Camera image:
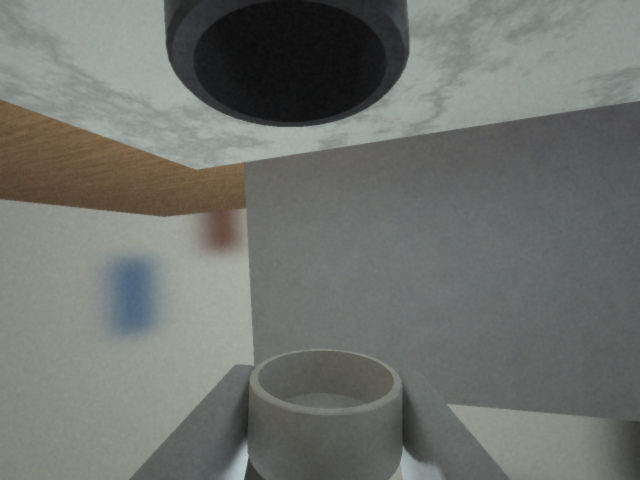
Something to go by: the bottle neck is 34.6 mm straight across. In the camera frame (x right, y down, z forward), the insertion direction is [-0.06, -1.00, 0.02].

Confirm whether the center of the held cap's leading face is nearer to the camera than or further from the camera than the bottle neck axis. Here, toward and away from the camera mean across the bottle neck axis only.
Further

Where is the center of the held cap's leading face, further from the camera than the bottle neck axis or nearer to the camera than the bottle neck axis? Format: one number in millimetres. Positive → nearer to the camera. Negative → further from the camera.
-34

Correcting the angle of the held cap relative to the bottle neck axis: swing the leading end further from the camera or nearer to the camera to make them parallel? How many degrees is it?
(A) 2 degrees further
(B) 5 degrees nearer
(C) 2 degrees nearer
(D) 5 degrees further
C

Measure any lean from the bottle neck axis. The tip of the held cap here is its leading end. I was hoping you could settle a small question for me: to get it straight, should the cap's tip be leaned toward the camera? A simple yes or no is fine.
Yes
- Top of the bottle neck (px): [293, 80]
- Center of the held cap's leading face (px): [325, 372]
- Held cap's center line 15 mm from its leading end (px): [324, 430]
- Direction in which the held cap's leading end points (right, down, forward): [0.02, -1.00, 0.06]
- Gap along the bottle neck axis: 60 mm
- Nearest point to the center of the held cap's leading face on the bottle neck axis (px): [315, 475]
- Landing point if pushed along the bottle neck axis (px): [312, 153]
